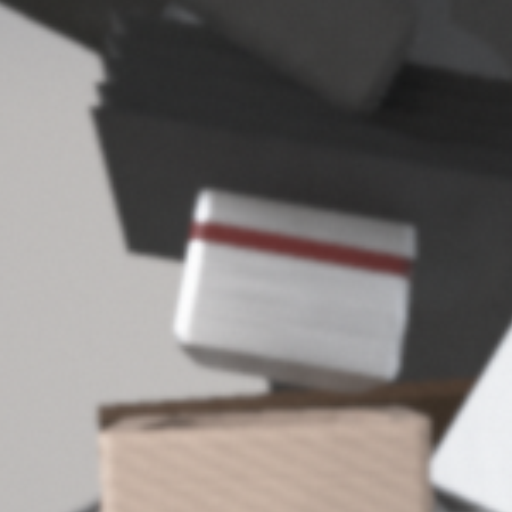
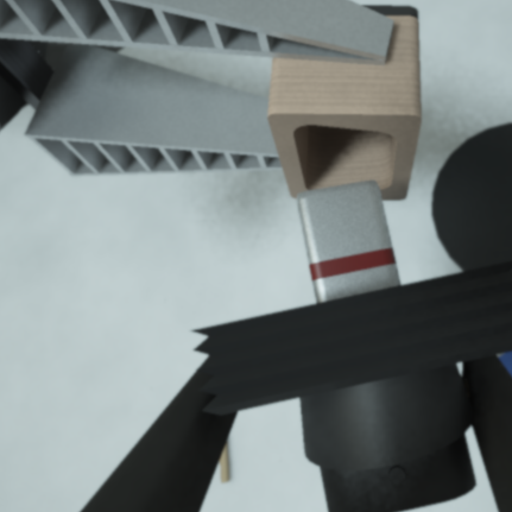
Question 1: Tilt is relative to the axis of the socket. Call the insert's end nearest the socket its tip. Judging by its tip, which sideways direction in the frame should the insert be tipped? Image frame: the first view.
Right
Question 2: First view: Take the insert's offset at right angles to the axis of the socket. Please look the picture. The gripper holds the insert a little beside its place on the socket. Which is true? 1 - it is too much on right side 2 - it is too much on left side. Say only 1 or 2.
1
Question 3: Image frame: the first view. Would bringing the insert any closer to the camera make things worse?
Yes
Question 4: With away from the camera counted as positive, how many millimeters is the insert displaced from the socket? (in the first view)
-1 mm
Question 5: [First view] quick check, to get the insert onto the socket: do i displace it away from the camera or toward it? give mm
away from the camera, 1 mm
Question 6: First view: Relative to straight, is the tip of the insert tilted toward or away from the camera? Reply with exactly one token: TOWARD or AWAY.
TOWARD
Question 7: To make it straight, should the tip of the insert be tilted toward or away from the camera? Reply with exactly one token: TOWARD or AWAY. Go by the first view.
AWAY
